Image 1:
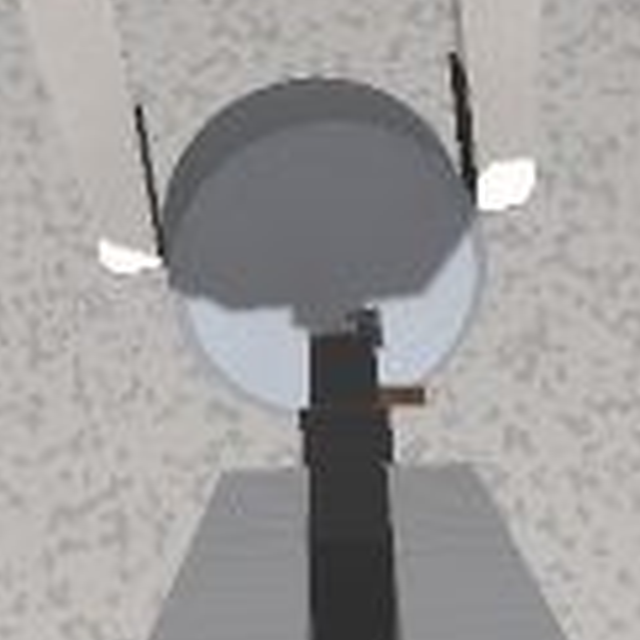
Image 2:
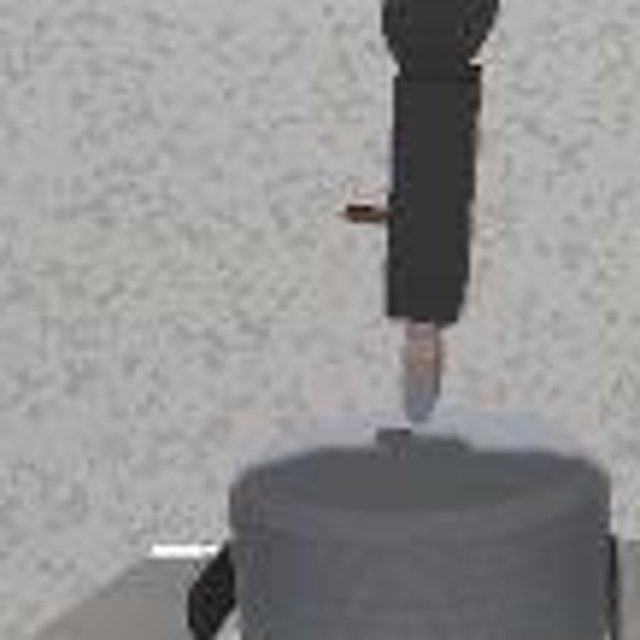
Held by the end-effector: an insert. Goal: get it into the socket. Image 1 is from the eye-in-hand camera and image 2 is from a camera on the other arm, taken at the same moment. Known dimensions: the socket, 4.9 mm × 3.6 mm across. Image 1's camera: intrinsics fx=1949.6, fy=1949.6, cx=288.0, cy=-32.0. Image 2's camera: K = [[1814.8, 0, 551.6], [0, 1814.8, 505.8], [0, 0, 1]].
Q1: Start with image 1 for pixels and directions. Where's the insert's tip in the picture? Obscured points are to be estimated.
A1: [342, 331]
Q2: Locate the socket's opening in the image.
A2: [365, 330]
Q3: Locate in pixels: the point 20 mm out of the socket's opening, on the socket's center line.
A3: [395, 419]
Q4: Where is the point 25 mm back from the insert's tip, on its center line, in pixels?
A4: [345, 419]
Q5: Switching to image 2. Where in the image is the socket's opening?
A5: [394, 436]
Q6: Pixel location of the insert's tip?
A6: [419, 420]
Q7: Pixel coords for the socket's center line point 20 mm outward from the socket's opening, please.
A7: [383, 227]
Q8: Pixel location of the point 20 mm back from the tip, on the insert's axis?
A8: [431, 216]
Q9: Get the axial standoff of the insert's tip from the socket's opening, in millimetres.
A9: 2
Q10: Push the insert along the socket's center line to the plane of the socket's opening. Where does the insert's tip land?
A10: [420, 440]
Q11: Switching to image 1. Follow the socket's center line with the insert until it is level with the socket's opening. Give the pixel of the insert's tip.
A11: [340, 323]
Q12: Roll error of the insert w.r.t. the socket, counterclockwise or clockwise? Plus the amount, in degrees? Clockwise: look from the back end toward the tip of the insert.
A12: Can't tell exactly from this view: somewhere between 36° clockwise and 2° clockwise. A closer look or another angle would help.
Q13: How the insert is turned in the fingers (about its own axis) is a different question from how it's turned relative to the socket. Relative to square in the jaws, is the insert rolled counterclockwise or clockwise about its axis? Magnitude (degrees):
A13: Unclear from this view: somewhere between 14° clockwise and 20° counterclockwise. I'd look again from closer, or from another side.
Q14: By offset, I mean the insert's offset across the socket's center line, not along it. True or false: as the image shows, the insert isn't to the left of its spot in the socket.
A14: False
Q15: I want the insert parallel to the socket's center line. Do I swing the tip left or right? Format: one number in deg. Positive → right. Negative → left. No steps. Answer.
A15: -5
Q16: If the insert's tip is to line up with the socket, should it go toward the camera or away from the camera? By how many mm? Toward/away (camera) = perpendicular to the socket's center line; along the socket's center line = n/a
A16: 2 mm away
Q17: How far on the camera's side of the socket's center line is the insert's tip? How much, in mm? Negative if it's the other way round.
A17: 2
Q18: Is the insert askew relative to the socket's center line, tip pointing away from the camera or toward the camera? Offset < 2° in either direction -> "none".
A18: Away
